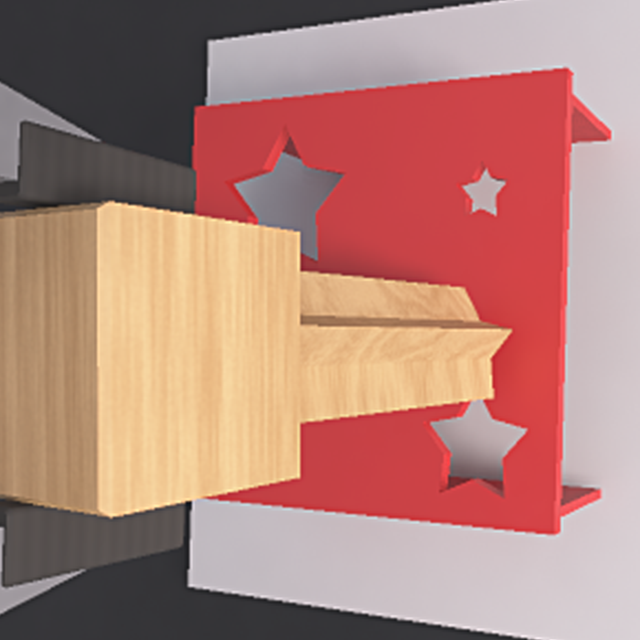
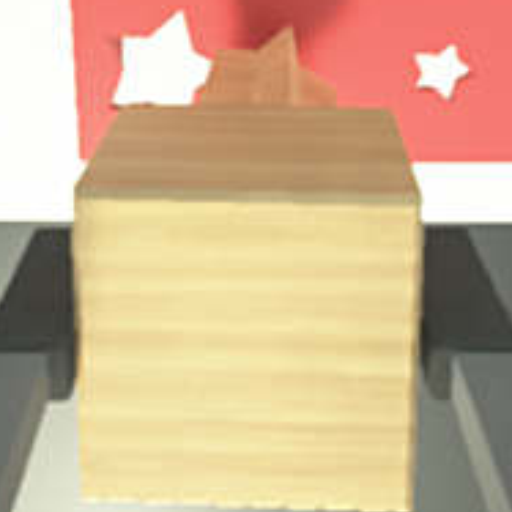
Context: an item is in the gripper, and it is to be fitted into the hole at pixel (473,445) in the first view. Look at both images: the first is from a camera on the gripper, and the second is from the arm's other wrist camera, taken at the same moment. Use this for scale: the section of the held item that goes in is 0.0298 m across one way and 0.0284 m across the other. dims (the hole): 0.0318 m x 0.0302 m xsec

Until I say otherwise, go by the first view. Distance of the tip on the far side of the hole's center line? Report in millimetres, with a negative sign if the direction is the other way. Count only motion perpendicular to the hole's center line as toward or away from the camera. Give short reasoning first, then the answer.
The first view: tip at (466, 347), hole at (473, 445)
The second view: tip at (269, 84), hole at (161, 73)
Let g be the gap along the axis, d the offset away from the first view's camera, and s the offset downward in the first view
s ≈ -26.1 mm
In the first view it looks -2.5 mm out along the axis: 0.47 g + 0.87 d + 0.11 s = -2.5
In the second view it looks -3.6 mm out along the axis: 0.39 g - 0.86 d + 0.32 s = -3.6
Solving: g = 6.0 mm, d = -2.8 mm
Answer: -2.8

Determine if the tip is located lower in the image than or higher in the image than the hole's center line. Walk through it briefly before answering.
Tip at (466, 347), hole at (473, 445)
Gap along the axis ≈ 6.0 mm
Pushed straight in, it lands at (476, 348)
Its miss has a component of 96.9 px up in the image
Scale that way ≈ 3.71 px/mm
Offset = 96.9 / 3.71 = 26.1 mm
Answer: higher

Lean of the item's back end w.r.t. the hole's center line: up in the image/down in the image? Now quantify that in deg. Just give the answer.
down, 2°

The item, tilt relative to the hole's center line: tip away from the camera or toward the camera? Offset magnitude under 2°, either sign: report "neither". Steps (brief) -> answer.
Tip at (466, 347)
50 mm back along its center line: (326, 350)
If it were straight, that would be at (347, 339)
The difference has a component of 23.2 px away from the camera
At about 4.14 px/mm, that's 23.2 / 4.14 = 5.6 mm
Its back end leans asin(5.6 / 50) = 6° that way, so its tip points toward the camera
Answer: toward
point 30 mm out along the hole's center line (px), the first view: (412, 456)
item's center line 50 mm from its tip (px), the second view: (262, 164)
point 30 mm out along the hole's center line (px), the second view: (147, 127)
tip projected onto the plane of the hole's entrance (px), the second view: (268, 74)
